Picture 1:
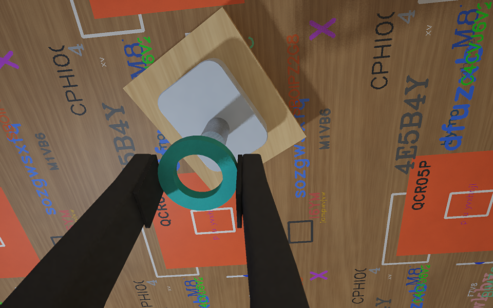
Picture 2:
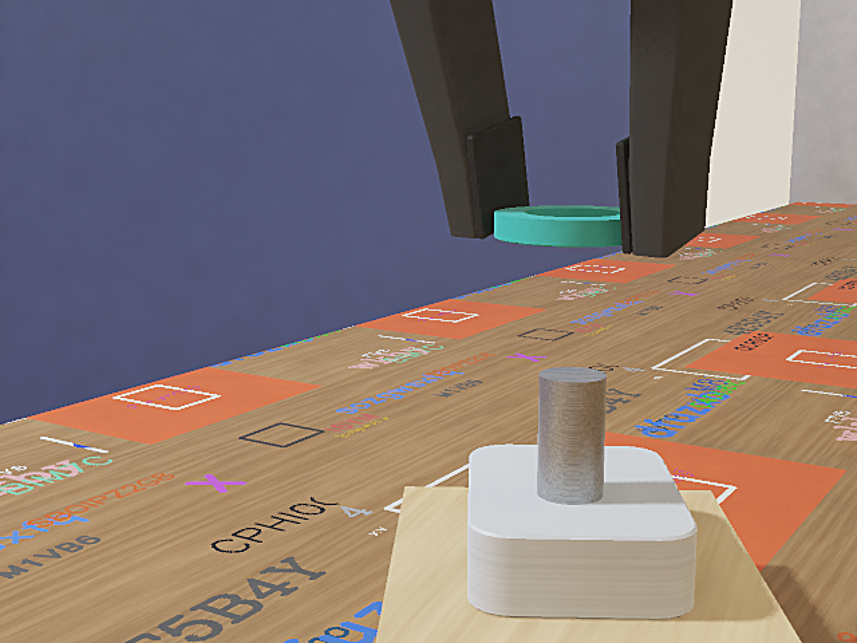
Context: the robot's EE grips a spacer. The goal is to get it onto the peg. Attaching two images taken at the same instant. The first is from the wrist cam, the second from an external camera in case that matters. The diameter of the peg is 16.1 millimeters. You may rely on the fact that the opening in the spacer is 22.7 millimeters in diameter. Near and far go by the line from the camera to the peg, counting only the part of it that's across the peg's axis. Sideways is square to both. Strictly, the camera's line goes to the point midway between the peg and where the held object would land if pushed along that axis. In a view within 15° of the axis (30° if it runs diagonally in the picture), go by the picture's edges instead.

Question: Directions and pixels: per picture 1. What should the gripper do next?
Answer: It's lined up and straight, so slide it straight on.
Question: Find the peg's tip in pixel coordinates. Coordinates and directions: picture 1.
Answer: (211, 144)
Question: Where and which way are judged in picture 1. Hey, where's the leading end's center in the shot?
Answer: (200, 171)
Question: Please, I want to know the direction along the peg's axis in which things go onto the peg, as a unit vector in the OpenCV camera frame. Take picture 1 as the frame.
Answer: [0.02, -0.39, 0.92]
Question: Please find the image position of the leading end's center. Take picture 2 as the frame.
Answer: (572, 237)
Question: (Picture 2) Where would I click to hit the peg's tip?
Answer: (572, 374)
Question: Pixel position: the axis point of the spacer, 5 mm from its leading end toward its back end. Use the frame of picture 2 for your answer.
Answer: (572, 216)
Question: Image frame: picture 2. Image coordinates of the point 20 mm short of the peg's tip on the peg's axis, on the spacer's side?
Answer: (574, 292)
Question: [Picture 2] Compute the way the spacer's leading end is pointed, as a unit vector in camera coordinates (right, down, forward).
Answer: [0.00, 0.98, 0.19]
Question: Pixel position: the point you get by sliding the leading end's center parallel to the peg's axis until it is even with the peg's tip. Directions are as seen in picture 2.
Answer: (569, 375)
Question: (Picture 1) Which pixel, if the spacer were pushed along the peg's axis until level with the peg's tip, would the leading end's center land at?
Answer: (210, 145)
